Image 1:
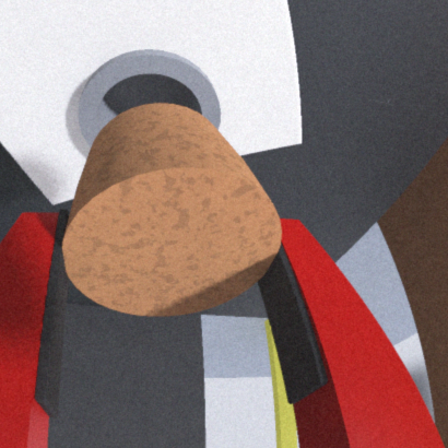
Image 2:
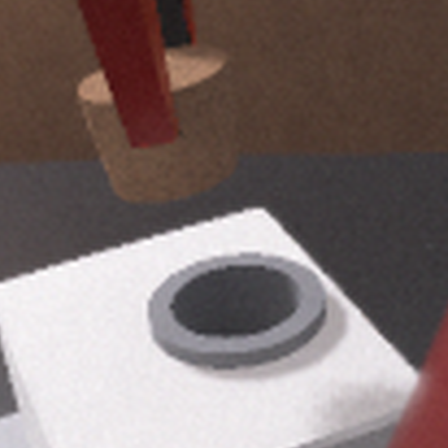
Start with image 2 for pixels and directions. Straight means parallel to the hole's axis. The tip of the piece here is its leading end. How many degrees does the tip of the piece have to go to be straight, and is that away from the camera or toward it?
4°, away from the camera
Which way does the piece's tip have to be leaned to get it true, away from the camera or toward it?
Away
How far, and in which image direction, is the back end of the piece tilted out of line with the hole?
6° to the left
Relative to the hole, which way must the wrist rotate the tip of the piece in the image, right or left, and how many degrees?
Left, 6 degrees
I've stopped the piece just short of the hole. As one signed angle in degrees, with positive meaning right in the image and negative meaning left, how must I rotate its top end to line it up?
6°
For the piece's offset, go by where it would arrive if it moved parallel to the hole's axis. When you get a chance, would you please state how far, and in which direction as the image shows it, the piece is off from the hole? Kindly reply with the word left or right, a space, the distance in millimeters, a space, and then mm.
left 9.4 mm
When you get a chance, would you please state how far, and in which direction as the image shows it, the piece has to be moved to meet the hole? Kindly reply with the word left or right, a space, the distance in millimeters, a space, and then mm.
right 9.4 mm
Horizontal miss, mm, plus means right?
-9.4 mm
